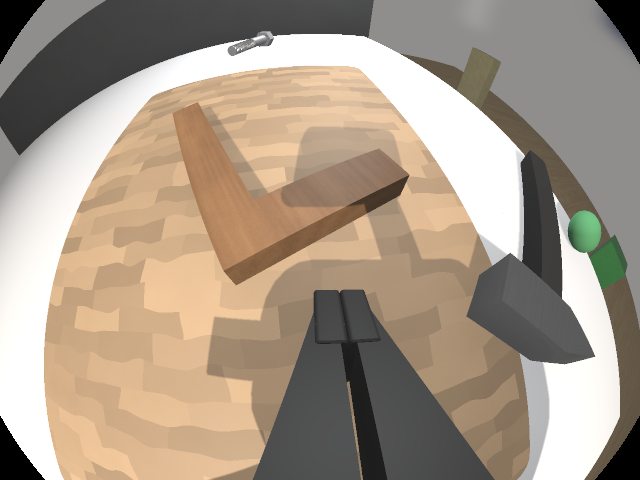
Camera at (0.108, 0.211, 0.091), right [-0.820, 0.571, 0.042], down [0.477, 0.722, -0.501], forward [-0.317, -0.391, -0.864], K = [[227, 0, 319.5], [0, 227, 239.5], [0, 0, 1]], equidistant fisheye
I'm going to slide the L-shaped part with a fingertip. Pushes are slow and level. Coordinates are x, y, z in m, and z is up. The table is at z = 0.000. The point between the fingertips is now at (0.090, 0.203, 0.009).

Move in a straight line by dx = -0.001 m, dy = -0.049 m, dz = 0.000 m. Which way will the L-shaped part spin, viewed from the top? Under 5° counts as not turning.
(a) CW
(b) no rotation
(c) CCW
b
